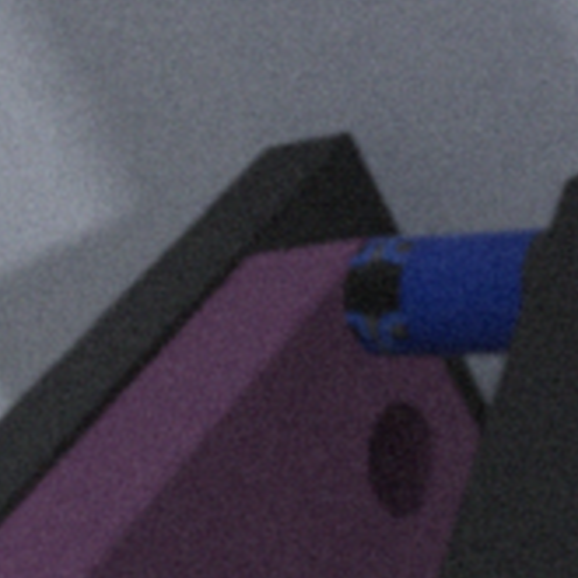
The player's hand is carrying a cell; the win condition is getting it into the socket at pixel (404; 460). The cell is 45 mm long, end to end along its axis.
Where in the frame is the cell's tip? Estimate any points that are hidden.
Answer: (376, 297)

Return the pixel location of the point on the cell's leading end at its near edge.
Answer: (341, 298)

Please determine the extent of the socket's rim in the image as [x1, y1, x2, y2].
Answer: [367, 401, 439, 519]

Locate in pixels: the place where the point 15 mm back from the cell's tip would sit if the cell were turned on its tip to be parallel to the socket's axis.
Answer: (516, 280)

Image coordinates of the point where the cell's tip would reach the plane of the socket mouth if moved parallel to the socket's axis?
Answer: (315, 305)

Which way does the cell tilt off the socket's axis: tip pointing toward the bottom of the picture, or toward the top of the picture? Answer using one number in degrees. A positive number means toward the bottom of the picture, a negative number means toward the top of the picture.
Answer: -4

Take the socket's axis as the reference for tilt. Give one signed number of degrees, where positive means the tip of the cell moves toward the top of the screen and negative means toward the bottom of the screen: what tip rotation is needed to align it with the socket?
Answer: -4

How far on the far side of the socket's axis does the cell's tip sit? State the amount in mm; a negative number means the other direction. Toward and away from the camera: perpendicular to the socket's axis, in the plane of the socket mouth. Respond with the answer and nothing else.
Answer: -11.1

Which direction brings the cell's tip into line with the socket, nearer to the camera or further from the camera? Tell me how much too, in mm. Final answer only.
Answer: further, 11.1 mm
